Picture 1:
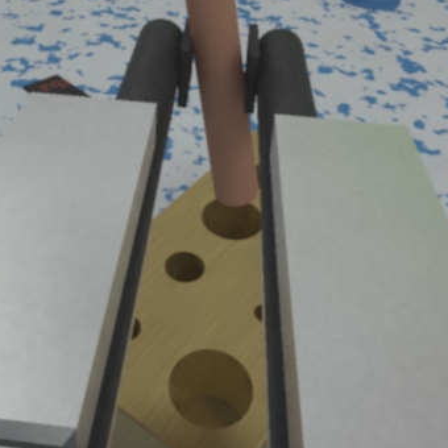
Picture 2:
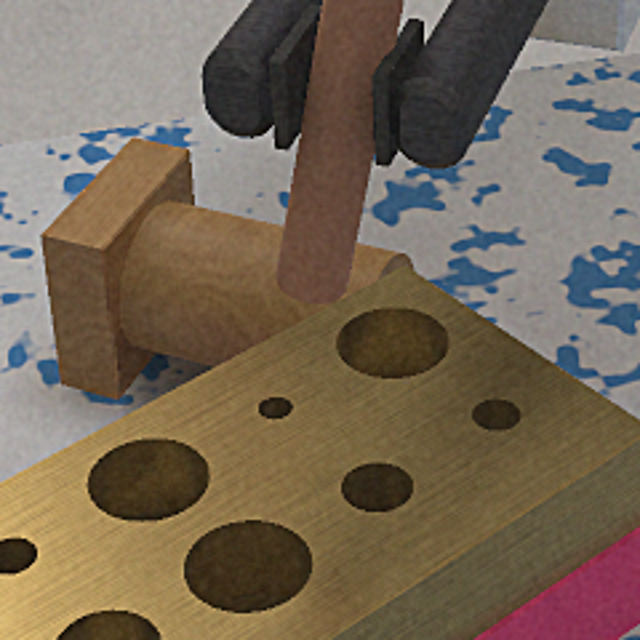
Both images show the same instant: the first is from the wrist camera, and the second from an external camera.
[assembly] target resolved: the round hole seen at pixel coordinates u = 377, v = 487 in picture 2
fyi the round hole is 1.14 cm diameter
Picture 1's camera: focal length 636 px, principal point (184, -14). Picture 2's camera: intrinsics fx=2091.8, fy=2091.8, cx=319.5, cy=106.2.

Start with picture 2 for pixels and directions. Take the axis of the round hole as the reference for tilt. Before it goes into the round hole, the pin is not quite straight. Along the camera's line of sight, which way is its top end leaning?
Toward the camera

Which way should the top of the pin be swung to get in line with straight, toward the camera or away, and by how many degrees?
Away from the camera, 3°

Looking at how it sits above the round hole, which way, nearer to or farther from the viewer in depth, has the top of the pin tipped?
Toward the viewer

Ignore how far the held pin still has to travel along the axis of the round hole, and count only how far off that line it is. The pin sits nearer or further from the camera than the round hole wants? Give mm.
Further, 11 mm.

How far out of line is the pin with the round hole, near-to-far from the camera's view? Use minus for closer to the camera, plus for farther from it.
+11 mm

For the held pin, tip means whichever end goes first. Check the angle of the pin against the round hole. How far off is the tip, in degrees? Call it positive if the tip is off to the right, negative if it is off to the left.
-10°

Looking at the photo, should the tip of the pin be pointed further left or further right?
It should be pointed further right.

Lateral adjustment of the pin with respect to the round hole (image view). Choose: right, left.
Right

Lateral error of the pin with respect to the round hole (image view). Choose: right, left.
Left
